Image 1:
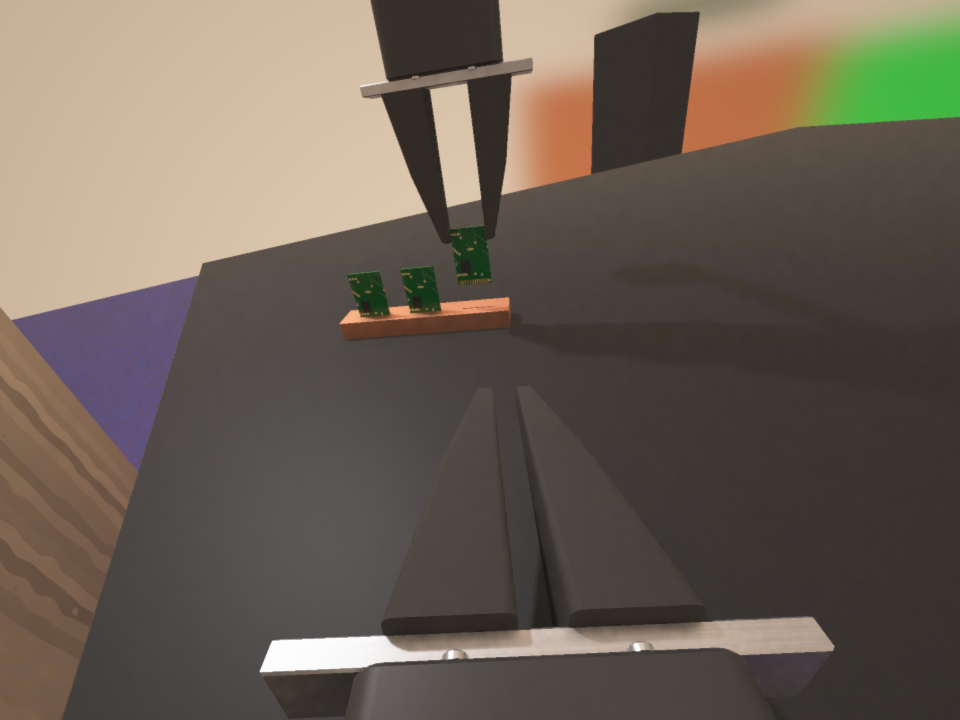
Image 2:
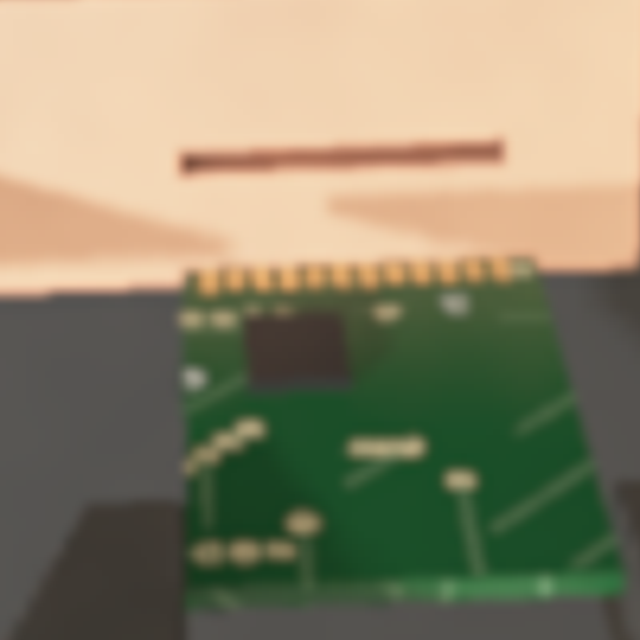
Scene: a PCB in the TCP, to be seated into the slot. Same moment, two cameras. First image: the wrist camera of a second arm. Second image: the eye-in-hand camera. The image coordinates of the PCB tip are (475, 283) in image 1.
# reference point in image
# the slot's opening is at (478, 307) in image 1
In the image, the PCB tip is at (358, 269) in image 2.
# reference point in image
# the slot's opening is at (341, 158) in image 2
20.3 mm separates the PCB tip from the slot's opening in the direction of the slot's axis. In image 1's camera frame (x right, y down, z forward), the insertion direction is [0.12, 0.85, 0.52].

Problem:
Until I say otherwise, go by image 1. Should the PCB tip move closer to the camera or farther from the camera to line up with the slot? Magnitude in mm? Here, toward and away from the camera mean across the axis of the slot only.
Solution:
0.0 mm
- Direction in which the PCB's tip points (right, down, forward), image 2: [-0.02, -0.46, 0.89]
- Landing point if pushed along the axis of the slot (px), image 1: (478, 307)
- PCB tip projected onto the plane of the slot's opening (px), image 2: (342, 158)
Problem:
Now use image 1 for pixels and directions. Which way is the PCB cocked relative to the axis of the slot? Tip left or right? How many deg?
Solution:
0°
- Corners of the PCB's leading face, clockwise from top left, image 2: (182, 267), (533, 253), (533, 272), (183, 286)
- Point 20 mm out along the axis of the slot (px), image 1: (475, 284)
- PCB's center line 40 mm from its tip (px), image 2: (400, 556)
